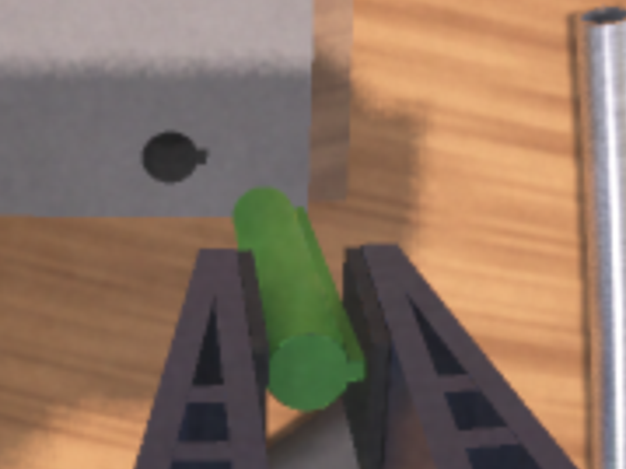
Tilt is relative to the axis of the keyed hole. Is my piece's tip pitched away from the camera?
Yes.
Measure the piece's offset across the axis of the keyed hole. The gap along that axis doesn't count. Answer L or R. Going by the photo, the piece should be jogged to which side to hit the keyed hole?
L
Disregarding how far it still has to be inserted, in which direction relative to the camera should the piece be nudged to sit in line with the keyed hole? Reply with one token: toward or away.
away
